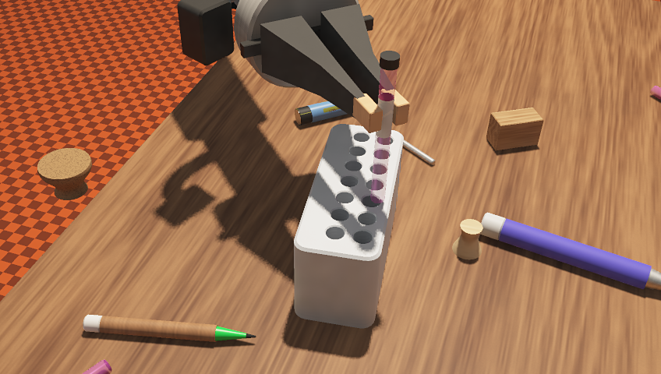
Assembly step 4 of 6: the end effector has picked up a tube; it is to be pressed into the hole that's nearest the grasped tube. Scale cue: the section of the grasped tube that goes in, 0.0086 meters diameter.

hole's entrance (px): [371, 200]
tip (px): [377, 199]
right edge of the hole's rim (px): [379, 201]
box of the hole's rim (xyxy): [362, 194, 380, 206]
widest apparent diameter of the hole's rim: 18 px
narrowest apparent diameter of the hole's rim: 12 px
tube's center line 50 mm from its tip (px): [383, 130]
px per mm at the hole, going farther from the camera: 1.1
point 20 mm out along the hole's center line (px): [373, 174]
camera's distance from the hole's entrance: 44.2 cm
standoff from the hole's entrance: 2 mm
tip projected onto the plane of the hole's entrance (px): [377, 201]
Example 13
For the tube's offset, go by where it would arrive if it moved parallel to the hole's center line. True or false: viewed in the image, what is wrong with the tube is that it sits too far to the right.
True
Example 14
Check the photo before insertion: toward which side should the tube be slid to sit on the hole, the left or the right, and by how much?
The left, 4 mm
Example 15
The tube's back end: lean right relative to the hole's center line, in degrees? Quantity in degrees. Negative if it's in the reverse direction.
0
